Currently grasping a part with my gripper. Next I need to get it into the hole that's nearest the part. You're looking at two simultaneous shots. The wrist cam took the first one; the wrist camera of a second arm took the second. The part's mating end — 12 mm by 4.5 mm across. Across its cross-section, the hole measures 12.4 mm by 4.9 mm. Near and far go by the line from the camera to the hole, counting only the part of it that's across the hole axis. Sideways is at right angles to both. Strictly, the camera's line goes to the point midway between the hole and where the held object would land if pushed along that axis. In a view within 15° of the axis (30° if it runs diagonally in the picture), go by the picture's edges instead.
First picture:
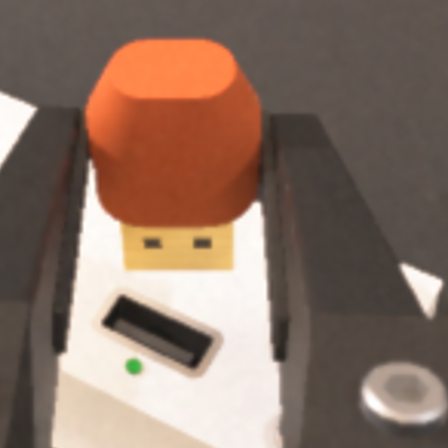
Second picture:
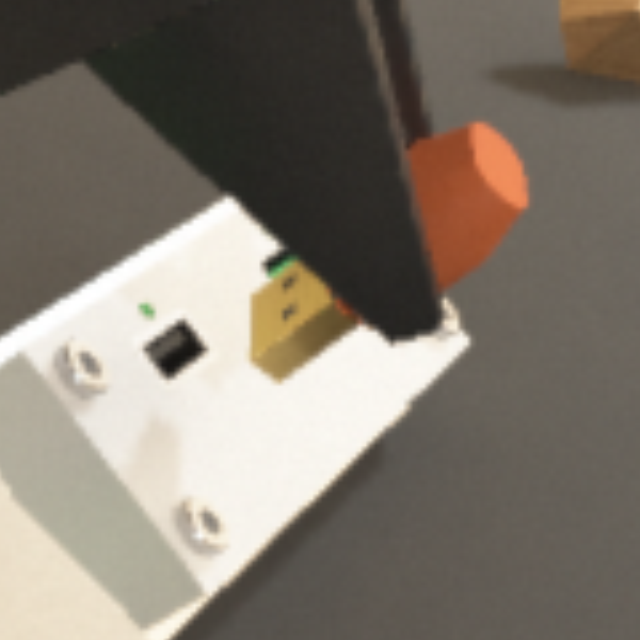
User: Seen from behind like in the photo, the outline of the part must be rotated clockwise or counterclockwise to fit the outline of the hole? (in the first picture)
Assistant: clockwise
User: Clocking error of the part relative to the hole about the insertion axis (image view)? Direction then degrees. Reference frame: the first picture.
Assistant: CCW 28 deg
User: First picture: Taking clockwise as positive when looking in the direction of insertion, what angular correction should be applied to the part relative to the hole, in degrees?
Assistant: 28°
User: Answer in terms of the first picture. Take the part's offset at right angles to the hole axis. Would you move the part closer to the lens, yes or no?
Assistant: Yes
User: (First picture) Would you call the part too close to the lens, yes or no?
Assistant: No
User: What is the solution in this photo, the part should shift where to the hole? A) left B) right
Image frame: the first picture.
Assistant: A
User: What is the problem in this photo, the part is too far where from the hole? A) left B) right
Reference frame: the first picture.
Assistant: B
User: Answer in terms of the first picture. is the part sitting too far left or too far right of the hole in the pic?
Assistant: too far right
